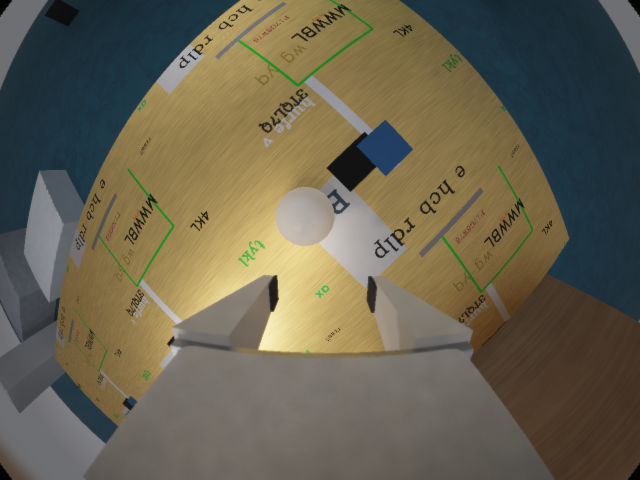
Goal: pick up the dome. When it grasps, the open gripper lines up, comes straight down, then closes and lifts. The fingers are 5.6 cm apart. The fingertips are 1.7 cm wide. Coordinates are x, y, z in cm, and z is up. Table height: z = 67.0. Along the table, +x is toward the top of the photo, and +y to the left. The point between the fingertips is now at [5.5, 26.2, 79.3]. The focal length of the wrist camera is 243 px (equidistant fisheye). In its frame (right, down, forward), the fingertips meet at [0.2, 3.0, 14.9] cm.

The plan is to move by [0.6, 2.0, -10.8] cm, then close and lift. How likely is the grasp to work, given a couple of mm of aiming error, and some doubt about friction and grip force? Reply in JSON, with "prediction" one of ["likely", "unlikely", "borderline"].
{"prediction": "unlikely"}

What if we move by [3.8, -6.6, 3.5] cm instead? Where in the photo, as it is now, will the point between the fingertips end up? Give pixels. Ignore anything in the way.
[456, 240]

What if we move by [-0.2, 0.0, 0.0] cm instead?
[323, 291]

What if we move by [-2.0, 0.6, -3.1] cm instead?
[315, 296]

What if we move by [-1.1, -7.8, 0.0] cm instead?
[436, 300]

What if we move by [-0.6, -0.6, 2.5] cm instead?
[332, 317]

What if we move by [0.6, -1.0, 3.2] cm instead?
[342, 302]

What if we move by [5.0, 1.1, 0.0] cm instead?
[304, 207]

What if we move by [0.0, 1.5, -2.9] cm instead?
[302, 272]
